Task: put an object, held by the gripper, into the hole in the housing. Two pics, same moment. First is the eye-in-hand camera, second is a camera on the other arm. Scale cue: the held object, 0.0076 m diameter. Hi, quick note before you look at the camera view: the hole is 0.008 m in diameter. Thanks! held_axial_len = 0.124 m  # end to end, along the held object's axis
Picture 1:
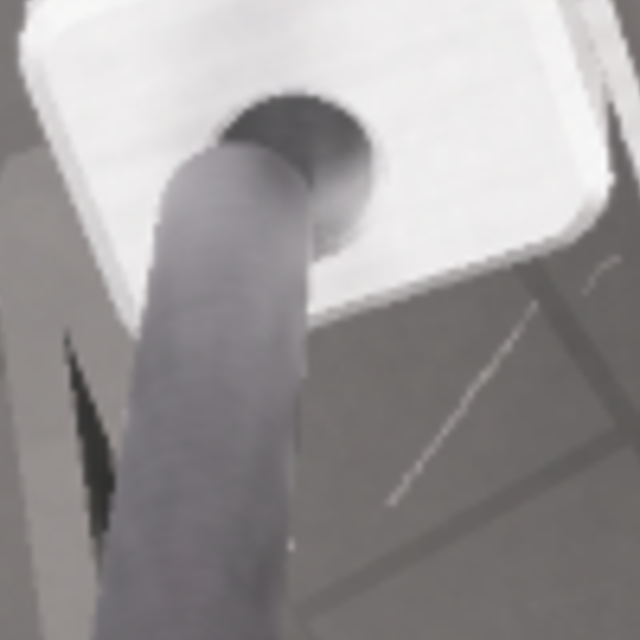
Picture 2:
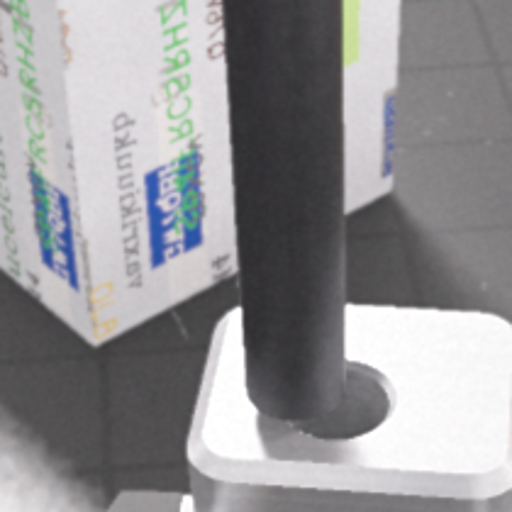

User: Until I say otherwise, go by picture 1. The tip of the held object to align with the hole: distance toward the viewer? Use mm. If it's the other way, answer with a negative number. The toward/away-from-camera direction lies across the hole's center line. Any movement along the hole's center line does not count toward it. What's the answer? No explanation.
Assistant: 1.7
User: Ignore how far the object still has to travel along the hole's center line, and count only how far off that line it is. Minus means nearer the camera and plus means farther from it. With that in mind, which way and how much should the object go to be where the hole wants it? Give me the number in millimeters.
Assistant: -1.7 mm
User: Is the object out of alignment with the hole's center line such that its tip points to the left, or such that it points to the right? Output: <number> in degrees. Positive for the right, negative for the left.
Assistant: 1
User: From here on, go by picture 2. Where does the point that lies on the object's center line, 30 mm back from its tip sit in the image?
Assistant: (283, 28)
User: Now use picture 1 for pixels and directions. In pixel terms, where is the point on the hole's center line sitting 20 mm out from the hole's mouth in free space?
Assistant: (280, 363)
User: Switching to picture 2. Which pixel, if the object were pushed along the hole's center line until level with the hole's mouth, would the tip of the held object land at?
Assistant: (295, 400)
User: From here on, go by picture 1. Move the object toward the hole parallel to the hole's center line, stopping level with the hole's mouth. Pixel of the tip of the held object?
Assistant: (237, 205)
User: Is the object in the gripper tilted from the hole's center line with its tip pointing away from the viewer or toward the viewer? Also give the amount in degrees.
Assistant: away, 1°
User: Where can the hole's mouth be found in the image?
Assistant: (293, 176)
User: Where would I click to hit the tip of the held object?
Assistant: (236, 217)
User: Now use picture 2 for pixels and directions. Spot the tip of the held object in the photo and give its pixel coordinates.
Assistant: (295, 386)
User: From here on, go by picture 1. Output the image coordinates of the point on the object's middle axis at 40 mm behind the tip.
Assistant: (188, 617)
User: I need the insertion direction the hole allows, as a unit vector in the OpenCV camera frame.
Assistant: [0.10, -0.59, 0.80]
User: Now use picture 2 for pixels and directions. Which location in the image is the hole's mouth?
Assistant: (336, 398)
